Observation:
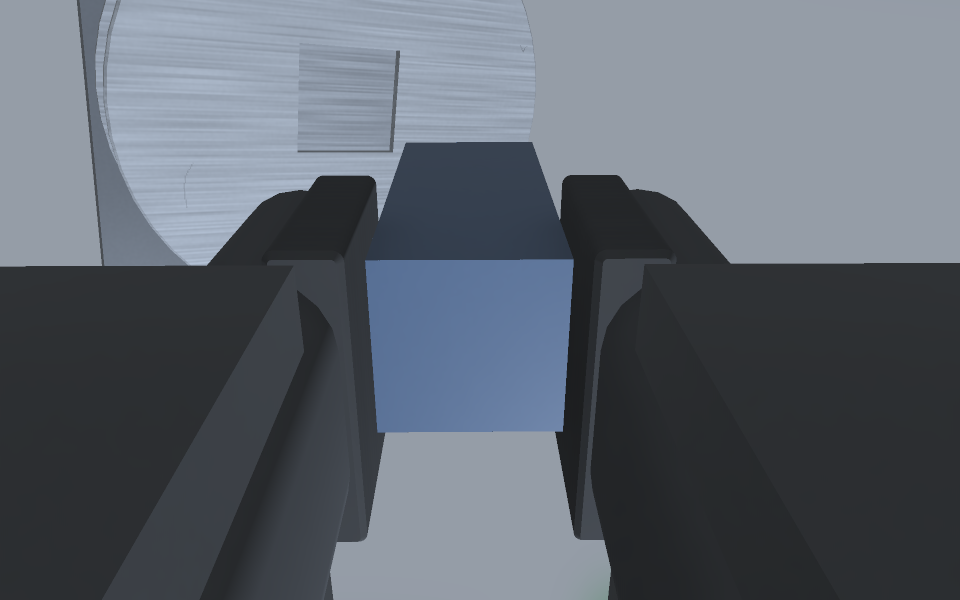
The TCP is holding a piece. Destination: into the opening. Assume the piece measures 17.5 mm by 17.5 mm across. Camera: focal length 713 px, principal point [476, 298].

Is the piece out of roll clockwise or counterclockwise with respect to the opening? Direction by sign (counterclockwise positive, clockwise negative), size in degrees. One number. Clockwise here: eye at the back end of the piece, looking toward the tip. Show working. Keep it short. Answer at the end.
Across its tip, its midline runs from [408, 203] to [530, 202]
Matched to the opening, that would run from [408, 195] to [529, 210]
So it's rolled about 7° counterclockwise
=> 7
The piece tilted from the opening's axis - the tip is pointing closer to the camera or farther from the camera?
farther
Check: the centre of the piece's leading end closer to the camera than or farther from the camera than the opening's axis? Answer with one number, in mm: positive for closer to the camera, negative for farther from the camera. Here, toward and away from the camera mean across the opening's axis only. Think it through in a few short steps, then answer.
Tip at [469, 202], opening at [349, 101]
Gap along the axis ≈ 48.5 mm
Pushed straight in, it lands at [348, 131]
Its miss has a component of 12.4 px farther from the camera
Scale that way ≈ 4.9 px/mm
Offset = 12.4 / 4.9 = 2.5 mm
=> -2.5
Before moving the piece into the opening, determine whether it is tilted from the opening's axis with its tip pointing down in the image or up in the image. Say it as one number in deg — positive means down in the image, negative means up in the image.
-14
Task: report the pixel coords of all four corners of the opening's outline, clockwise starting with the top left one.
[299, 43], [400, 50], [393, 152], [297, 152]
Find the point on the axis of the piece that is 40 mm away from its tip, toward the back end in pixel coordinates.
[469, 334]
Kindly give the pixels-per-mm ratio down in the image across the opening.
5.2
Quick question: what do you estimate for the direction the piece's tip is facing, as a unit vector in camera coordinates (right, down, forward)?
[-0.01, -0.43, 0.90]
